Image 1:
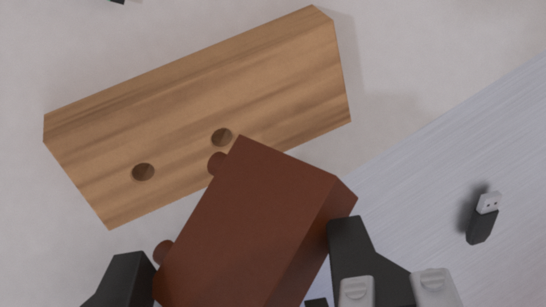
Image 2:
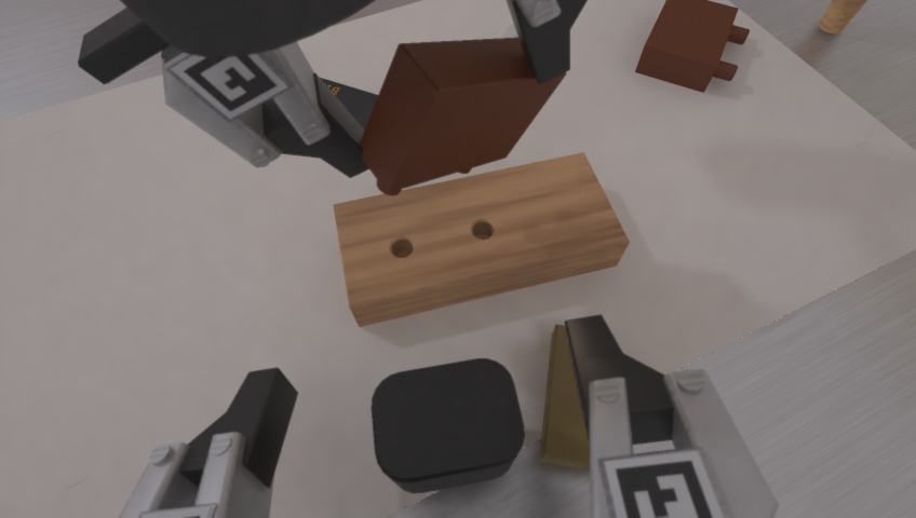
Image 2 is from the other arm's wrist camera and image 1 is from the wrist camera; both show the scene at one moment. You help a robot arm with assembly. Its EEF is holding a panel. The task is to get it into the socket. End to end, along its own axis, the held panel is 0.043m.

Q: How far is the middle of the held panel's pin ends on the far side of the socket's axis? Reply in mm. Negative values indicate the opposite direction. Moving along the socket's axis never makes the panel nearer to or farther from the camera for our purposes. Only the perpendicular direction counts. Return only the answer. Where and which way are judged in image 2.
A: 3.8

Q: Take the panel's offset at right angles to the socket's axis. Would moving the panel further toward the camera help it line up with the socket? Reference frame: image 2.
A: Yes

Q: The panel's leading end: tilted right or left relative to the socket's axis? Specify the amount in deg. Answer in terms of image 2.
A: left, 26.3°

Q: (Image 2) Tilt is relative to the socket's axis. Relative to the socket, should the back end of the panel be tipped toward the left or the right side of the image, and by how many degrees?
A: Toward the left side, 26.3 degrees

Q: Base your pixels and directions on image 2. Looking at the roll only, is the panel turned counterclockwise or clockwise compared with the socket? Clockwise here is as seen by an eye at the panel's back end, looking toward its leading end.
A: counterclockwise

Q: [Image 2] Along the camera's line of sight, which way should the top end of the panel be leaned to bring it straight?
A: Toward the camera

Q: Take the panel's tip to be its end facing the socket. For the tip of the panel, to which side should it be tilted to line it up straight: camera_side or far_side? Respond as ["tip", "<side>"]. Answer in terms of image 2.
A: ["tip", "far_side"]

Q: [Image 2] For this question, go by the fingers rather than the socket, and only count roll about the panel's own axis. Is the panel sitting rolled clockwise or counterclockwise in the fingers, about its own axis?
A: counterclockwise
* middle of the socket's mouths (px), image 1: (183, 155)
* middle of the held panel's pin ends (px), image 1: (189, 206)
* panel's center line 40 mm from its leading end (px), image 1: (290, 269)
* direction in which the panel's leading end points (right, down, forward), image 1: [-0.72, -0.32, 0.62]
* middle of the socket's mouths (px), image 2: (442, 238)
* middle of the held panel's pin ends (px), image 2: (426, 176)
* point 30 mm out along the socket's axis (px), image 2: (439, 185)
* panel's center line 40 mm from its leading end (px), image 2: (486, 70)
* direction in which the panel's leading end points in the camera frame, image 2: [-0.43, 0.54, 0.73]
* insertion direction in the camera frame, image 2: [0.01, 0.50, 0.86]
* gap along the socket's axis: 30.3 mm
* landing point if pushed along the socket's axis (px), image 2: (431, 230)
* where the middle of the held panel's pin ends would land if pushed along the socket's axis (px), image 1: (170, 150)
